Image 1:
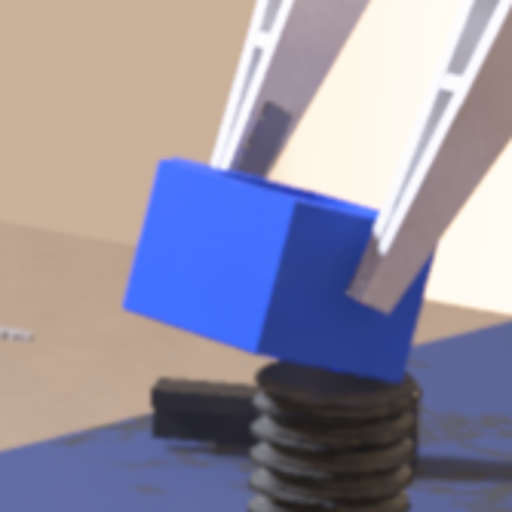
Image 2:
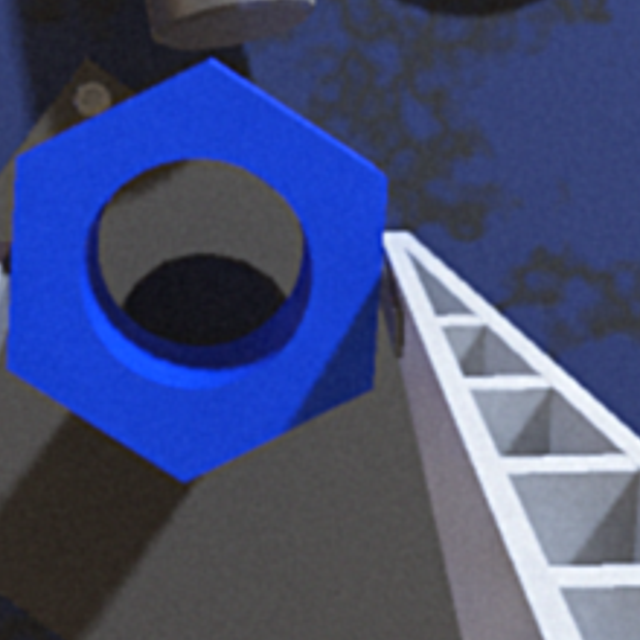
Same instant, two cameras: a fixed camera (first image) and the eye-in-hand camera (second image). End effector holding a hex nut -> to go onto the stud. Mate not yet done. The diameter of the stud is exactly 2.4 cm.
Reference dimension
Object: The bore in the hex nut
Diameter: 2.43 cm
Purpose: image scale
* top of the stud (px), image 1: [336, 374]
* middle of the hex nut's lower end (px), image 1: [266, 338]
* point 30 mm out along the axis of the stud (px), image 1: [349, 162]
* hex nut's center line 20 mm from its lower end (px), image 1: [303, 197]
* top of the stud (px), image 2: [205, 347]
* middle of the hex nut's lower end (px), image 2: [200, 245]
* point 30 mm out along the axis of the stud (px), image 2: [205, 345]
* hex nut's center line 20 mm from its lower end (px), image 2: [196, 273]
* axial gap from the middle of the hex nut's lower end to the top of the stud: 6.0 mm
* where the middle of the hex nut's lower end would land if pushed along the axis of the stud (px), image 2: [200, 249]
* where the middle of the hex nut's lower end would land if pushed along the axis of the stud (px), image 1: [264, 380]
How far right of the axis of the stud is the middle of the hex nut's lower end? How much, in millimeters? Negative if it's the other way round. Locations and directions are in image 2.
-0.6
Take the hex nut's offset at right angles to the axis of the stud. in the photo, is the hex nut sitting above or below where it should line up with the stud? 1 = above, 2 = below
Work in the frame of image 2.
1
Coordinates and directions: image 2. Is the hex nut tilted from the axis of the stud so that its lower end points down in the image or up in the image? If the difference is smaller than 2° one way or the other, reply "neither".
up
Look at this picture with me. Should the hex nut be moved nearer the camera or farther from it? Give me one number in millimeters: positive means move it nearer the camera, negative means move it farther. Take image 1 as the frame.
-6.4 mm
